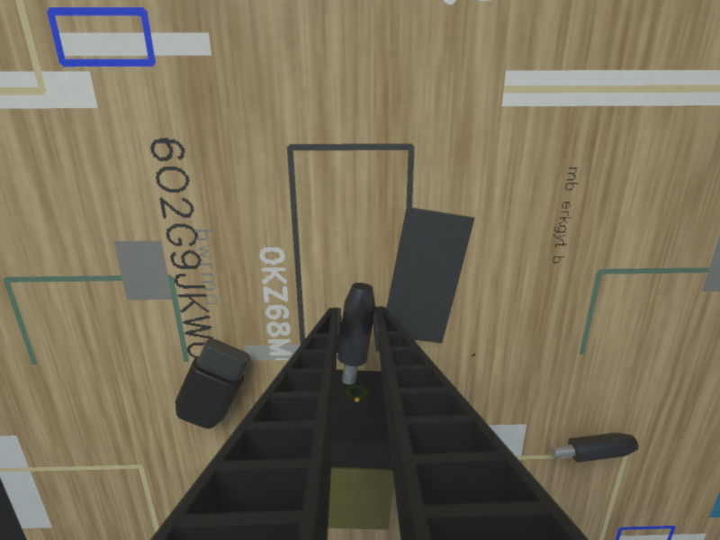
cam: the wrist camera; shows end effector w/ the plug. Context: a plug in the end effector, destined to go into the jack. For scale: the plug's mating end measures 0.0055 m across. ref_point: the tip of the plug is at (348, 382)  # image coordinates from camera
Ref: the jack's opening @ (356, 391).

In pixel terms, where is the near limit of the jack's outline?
(356, 396)

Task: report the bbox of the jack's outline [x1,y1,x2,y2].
[350, 387, 363, 396]

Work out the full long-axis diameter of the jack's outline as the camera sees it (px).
13 px

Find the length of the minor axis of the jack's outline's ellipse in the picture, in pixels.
8 px

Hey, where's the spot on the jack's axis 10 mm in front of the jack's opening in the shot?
(358, 372)

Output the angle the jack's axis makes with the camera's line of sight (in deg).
54 degrees

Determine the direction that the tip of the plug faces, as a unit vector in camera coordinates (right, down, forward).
[-0.13, 0.93, 0.34]

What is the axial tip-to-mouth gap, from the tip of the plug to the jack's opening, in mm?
12.1 mm

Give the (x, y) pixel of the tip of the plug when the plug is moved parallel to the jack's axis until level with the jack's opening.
(346, 407)

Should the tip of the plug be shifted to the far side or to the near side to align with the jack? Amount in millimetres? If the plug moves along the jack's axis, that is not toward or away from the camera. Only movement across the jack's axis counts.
far side, 10.6 mm

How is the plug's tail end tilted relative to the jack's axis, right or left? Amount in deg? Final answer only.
right, 4 degrees

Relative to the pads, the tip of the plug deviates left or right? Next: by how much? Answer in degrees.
left, 9 degrees

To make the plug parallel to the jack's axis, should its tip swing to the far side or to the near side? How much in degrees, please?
0 degrees

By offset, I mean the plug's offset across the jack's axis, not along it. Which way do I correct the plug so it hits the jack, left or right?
right

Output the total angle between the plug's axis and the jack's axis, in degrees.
4 degrees
